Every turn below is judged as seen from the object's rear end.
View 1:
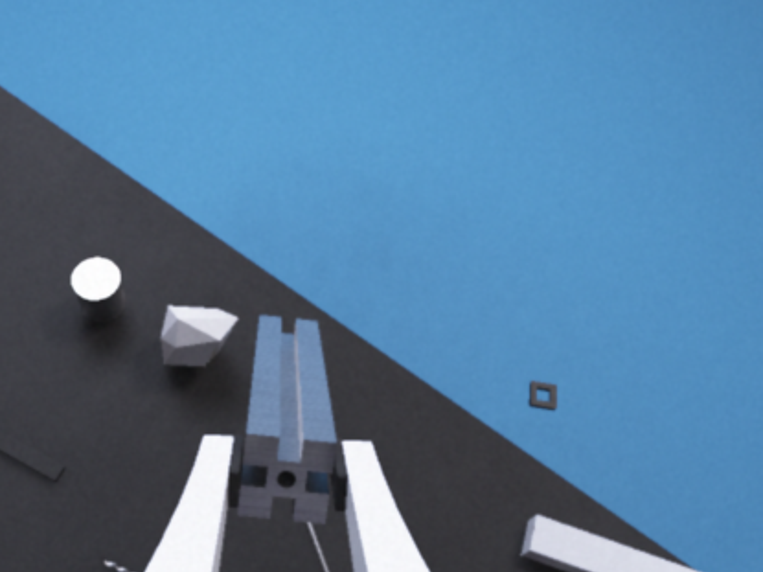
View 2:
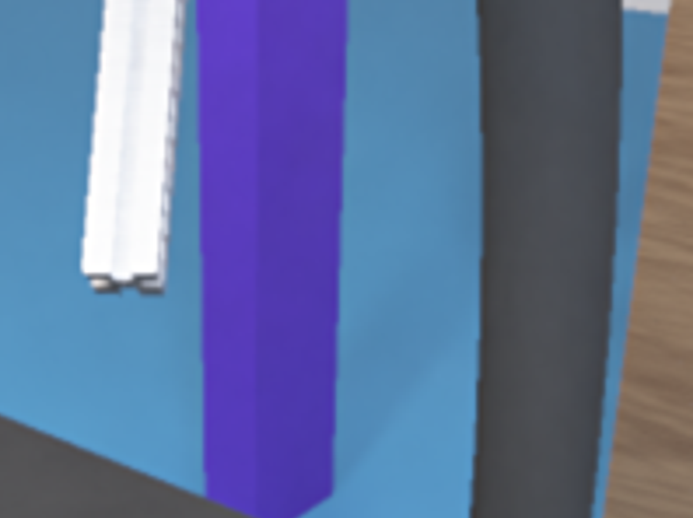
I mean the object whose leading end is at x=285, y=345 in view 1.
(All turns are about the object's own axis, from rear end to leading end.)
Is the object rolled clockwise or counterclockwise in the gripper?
Clockwise
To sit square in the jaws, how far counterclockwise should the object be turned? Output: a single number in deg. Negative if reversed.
4
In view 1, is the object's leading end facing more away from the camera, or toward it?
Away
